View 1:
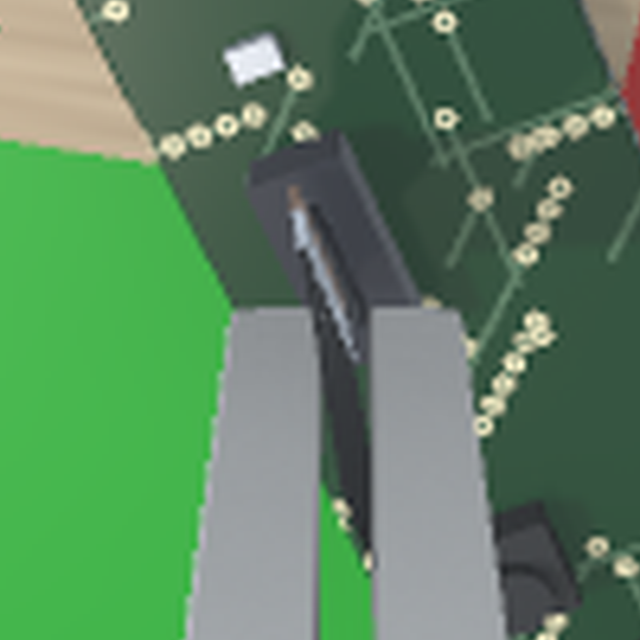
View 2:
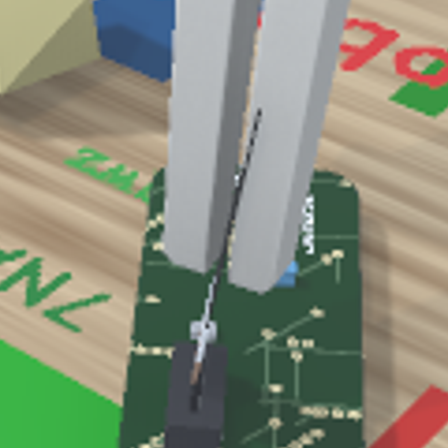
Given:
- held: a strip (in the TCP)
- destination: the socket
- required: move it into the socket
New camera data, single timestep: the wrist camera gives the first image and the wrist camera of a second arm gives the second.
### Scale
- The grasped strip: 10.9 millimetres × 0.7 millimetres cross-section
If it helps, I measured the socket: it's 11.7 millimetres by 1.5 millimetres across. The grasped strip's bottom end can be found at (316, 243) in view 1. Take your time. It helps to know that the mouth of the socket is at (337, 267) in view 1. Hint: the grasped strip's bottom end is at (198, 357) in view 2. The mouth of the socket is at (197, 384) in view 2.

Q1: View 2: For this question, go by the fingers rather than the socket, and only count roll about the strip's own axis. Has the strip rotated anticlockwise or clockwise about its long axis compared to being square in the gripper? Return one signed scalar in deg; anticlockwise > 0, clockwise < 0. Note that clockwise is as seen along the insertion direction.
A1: 19

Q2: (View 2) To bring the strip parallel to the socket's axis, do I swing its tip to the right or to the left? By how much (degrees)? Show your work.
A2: Tip at (198, 357)
20 mm back along its center line: (225, 243)
If it were straight, that would be at (212, 238)
The difference has a component of 13.5 px to the right
At about 7.46 px/mm, that's 13.5 / 7.46 = 1.8 mm
Its rear end leans asin(1.8 / 20) = 5° that way, so its tip points to the left
Final answer: 5 degrees right

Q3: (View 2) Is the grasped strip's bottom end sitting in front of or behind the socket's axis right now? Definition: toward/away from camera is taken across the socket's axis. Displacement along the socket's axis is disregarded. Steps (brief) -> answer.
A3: View 2: tip at (198, 357), socket at (197, 384)
View 1: tip at (316, 243), socket at (337, 267)
Let g be the gap along the axis, d the offset away from view 2's camera, and s the offset to the right in view 2
s ≈ -0.4 mm
In view 2 it looks 3.8 mm out along the axis: 0.76 g + 0.65 d = 3.8
In view 1 it looks -1.9 mm out along the axis: 0.48 g - 0.81 d - 0.32 s = -1.9
Solving: g = 1.9 mm, d = 3.6 mm
Final answer: behind
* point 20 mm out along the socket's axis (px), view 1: (336, 402)
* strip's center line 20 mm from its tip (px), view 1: (340, 377)
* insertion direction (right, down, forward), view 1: [0.00, -0.43, 0.90]
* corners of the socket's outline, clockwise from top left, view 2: (194, 357), (204, 358), (200, 411), (190, 410)
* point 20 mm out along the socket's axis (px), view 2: (212, 266)
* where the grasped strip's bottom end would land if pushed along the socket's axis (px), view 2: (196, 367)
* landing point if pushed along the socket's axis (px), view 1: (316, 231)
